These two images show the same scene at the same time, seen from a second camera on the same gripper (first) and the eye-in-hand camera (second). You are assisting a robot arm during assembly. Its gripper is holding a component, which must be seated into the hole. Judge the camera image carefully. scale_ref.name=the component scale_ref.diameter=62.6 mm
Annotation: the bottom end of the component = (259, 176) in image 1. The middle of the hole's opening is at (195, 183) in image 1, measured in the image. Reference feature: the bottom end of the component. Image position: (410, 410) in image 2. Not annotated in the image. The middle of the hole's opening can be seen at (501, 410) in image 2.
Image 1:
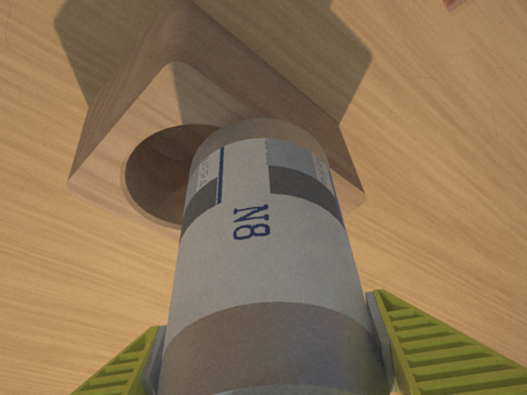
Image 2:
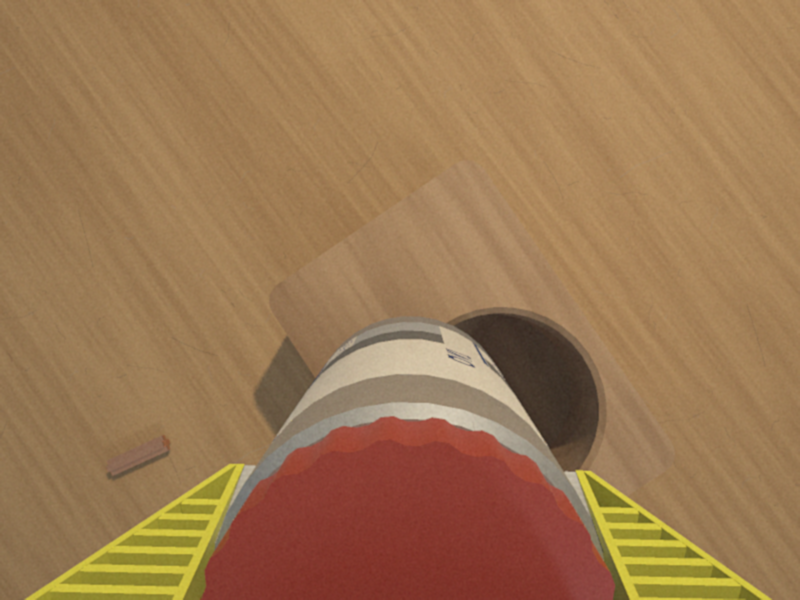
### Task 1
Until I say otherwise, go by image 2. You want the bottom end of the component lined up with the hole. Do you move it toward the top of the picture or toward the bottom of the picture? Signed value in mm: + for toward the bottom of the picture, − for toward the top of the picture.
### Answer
0.3
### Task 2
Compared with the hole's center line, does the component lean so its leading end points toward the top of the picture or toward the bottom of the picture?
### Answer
Up
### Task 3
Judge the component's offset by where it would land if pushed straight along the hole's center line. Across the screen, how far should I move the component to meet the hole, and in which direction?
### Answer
30.1 mm to the right
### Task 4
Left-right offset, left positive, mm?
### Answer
30.1 mm
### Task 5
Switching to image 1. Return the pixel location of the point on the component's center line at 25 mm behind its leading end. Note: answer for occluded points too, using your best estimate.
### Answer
(261, 212)
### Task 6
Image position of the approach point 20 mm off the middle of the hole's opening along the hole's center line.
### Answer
(196, 214)
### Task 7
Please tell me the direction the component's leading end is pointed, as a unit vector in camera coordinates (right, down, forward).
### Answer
[-0.04, -0.63, 0.77]
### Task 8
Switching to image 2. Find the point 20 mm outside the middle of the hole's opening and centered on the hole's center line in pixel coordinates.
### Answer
(507, 419)
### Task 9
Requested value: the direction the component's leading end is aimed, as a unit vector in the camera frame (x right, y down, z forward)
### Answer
[0.02, -0.09, 1.00]
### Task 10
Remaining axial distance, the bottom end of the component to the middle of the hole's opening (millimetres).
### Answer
5.4 mm
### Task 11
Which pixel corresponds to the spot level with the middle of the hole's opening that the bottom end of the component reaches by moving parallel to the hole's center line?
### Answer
(411, 408)
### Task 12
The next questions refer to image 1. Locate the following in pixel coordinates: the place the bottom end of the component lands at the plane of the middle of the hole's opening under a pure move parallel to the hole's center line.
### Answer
(258, 168)
